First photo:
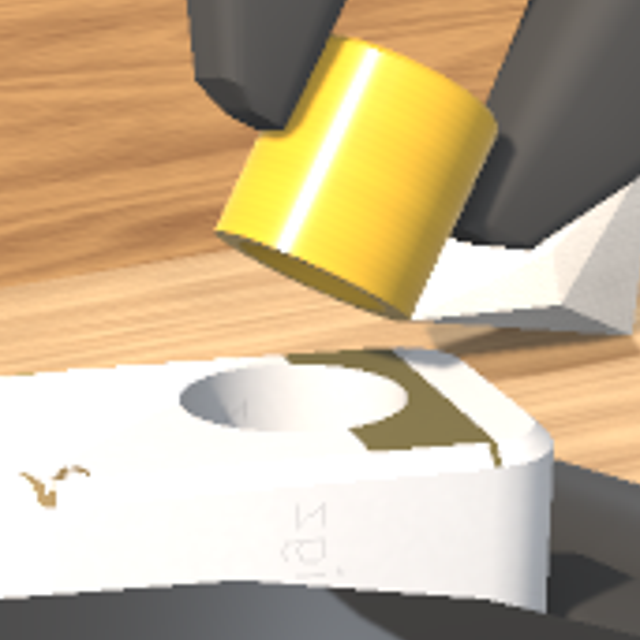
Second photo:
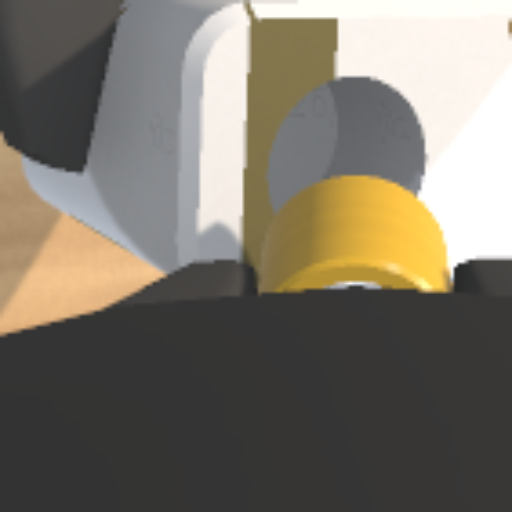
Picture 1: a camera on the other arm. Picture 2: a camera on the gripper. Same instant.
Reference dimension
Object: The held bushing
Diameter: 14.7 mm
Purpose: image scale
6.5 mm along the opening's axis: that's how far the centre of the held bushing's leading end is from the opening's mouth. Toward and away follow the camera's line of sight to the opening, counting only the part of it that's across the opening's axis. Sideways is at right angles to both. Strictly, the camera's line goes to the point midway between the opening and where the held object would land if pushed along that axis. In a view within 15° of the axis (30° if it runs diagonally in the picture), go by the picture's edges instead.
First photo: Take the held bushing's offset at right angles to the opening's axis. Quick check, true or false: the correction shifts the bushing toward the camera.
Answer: True
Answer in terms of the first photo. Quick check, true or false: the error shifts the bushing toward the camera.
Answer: False
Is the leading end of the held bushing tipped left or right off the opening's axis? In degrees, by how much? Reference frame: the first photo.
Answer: Left, 25°
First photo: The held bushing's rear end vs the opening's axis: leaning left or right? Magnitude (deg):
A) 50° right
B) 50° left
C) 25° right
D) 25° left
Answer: C
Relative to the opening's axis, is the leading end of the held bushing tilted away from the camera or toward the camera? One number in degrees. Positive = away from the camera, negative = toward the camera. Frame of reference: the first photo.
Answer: -20
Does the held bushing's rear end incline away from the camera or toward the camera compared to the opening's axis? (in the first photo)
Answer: Away
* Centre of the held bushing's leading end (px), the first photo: (311, 277)
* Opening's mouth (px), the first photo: (292, 396)
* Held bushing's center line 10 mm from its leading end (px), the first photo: (373, 144)
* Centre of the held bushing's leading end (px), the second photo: (354, 261)
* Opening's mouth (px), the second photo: (348, 167)
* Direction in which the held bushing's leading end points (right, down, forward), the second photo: [0.00, -0.40, 0.91]
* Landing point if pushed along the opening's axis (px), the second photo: (314, 242)
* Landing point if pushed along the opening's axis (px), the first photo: (311, 368)
